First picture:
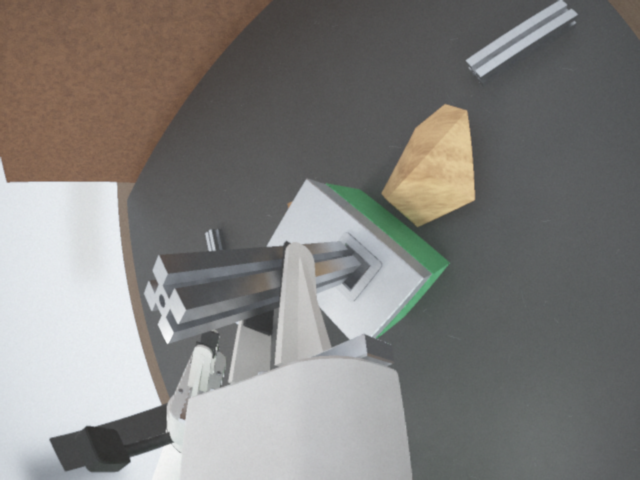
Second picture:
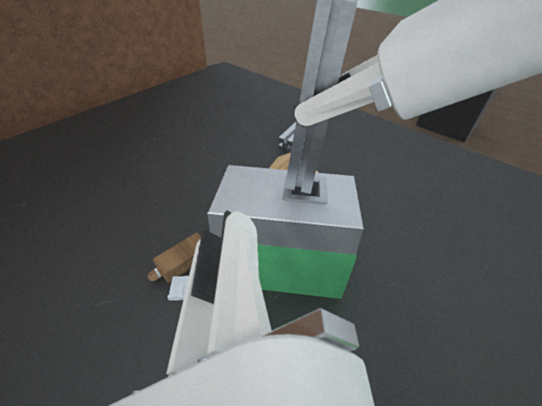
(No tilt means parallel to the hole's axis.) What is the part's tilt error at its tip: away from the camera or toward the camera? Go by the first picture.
The tip is off by 3.3° away from the camera.
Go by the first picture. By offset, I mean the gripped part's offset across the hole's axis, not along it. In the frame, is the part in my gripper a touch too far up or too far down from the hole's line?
up
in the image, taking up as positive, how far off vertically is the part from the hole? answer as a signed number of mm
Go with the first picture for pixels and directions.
+3.3 mm
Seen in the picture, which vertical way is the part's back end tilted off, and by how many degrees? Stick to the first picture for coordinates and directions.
Down, 3.2°
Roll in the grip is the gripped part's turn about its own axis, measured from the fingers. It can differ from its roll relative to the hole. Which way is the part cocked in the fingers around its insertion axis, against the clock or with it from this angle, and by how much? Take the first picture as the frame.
Against the clock, 11.8°
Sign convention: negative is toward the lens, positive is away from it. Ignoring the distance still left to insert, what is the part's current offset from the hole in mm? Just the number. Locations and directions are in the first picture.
3.5
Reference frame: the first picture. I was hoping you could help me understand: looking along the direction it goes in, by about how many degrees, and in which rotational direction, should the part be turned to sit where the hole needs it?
7.3° counterclockwise
